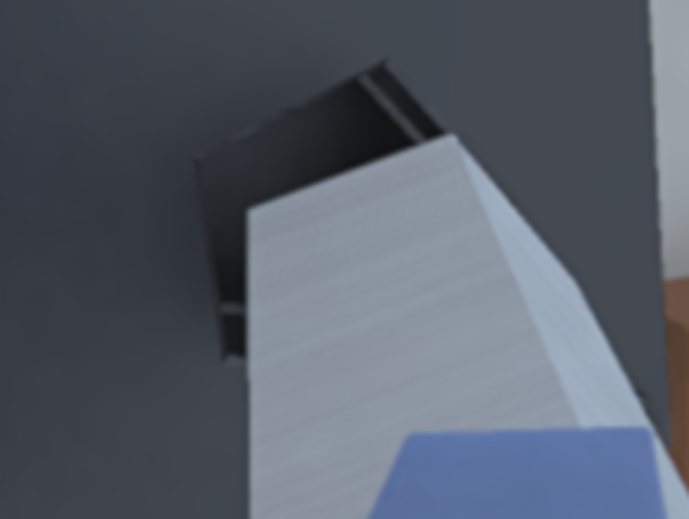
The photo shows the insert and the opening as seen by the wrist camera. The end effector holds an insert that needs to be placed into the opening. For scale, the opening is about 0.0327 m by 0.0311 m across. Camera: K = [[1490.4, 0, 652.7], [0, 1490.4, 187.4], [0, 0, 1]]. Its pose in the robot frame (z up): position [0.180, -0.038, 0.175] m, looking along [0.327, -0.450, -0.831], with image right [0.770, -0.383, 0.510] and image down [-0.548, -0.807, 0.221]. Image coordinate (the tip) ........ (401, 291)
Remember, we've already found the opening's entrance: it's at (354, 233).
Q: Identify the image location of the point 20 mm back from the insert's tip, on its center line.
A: (425, 386)

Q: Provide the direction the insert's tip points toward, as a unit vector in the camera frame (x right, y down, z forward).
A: [-0.25, -0.32, 0.91]

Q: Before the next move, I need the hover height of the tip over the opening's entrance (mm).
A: 14.0 mm

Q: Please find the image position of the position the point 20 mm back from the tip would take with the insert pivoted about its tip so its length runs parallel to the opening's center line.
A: (492, 360)

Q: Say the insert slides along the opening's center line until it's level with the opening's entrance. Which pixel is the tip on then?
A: (350, 252)

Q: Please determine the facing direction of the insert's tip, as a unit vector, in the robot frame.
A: [0.28, -0.06, -0.96]

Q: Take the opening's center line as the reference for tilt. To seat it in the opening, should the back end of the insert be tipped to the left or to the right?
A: right

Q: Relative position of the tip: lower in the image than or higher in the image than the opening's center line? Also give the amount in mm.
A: lower, 2.0 mm

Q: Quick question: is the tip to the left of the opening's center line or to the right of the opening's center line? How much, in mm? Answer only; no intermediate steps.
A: left, 0.5 mm

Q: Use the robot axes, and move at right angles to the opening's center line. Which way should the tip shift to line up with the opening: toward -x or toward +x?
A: +x

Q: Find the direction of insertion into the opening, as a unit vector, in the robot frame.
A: [0.00, 0.00, -1.00]

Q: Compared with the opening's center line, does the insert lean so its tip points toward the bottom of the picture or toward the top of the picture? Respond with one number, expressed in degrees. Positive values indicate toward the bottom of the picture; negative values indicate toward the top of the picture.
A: -4

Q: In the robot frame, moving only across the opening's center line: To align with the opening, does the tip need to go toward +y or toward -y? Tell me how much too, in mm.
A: +y, 1.6 mm

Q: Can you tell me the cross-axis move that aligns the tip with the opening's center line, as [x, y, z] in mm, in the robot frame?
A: [1.4, 1.6, 0.0]

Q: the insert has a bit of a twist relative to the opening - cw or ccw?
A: cw

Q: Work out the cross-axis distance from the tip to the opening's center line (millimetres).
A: 2.1 mm
